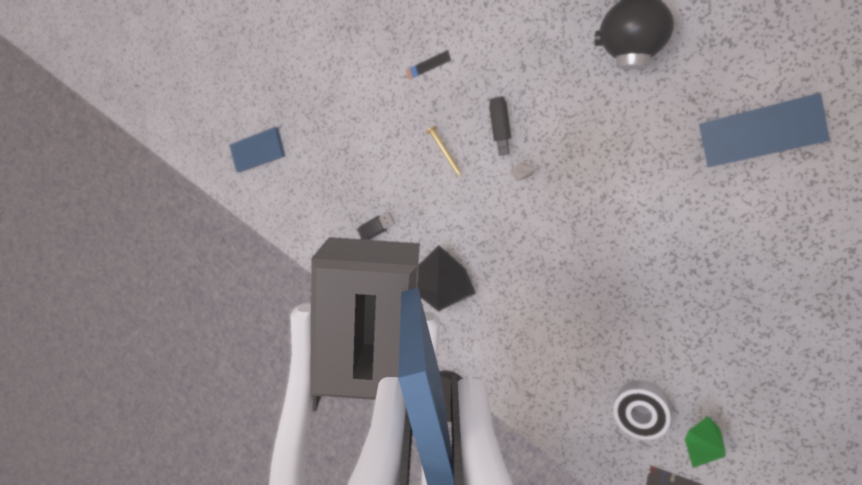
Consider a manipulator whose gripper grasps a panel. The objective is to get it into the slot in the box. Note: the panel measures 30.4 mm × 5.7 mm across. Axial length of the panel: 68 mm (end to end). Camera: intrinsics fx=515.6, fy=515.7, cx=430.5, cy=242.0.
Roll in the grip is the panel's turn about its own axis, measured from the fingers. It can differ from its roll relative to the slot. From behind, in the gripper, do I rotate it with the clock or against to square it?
with
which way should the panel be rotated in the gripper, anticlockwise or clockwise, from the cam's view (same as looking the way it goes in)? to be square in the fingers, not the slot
clockwise
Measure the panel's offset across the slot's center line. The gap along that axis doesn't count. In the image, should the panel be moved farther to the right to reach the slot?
No
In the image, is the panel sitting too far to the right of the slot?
Yes
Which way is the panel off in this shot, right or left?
It's off to the right.
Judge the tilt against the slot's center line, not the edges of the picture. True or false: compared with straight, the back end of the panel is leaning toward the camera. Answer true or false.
true
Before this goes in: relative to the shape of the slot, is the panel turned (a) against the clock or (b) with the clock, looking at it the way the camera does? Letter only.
a
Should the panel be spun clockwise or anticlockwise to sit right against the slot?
clockwise
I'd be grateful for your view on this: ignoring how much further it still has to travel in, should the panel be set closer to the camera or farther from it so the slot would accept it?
farther
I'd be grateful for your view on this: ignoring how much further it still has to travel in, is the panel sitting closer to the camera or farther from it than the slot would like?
closer
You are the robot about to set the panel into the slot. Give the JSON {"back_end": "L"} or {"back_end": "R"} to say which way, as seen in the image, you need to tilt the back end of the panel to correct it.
{"back_end": "L"}
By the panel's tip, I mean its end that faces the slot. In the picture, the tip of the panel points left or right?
left
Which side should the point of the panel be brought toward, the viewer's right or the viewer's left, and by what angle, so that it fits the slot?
The viewer's right, 2°
